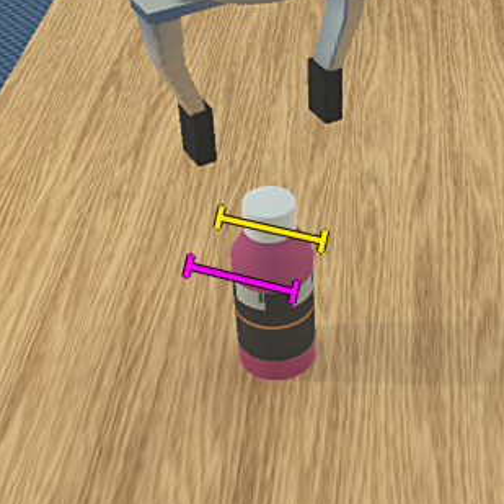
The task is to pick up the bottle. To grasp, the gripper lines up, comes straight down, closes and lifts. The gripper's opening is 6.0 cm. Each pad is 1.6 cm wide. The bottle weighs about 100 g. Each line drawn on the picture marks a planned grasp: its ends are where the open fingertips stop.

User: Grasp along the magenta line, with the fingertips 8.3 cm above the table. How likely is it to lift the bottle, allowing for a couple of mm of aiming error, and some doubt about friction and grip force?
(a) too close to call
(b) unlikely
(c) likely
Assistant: b
